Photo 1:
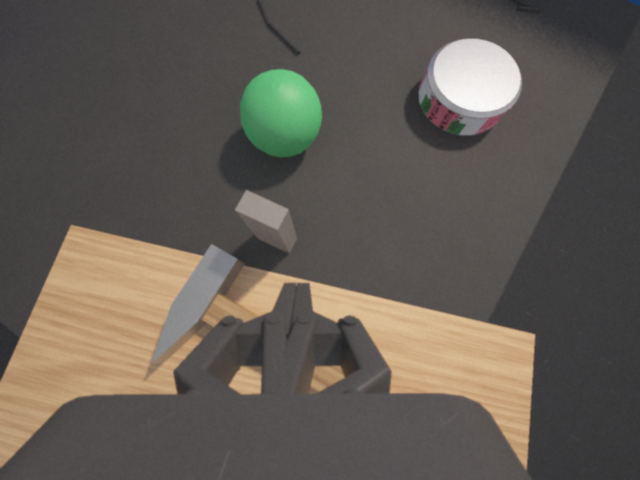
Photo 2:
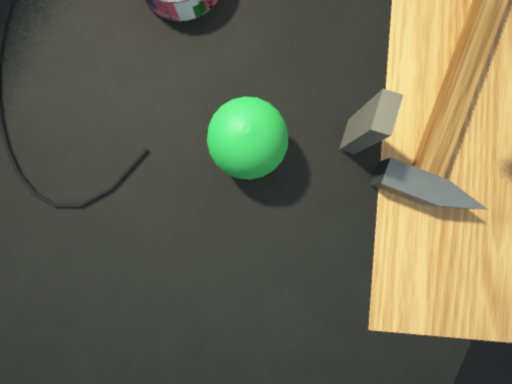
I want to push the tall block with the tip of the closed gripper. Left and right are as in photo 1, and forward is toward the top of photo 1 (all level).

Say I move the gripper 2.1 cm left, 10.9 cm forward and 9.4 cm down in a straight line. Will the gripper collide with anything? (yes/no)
yes
